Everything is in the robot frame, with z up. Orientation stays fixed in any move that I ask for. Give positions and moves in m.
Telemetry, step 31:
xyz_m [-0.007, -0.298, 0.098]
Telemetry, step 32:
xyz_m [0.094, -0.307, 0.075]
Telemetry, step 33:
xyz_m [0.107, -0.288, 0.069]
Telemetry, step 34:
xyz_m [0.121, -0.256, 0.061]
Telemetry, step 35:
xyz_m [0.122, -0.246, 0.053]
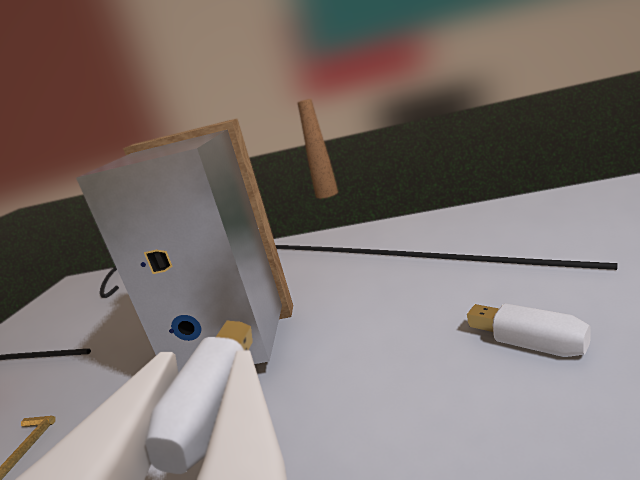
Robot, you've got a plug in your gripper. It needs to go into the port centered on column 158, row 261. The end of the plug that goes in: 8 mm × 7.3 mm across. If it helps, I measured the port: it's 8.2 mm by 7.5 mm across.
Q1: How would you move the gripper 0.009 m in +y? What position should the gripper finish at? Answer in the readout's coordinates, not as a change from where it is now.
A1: [0.122, -0.237, 0.053]

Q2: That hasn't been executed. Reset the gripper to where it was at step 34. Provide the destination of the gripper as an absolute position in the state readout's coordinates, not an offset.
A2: [0.121, -0.256, 0.061]
